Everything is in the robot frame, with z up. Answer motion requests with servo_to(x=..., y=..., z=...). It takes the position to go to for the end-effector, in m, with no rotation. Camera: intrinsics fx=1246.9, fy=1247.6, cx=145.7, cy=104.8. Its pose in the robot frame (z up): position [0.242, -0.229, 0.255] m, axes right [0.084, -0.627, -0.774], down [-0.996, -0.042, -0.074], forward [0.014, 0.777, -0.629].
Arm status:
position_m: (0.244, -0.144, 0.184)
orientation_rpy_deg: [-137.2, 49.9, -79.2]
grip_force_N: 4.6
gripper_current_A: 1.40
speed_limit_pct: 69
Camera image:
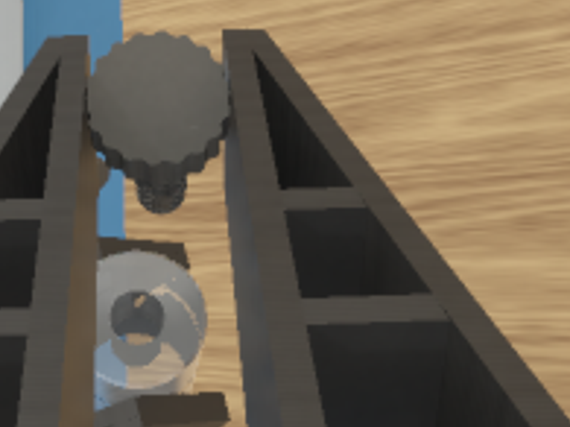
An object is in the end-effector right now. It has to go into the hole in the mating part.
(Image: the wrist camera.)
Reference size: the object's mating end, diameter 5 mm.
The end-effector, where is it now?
(0.244, -0.144, 0.184)
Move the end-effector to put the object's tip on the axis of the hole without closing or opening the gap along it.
servo_to(x=0.238, y=-0.145, z=0.187)
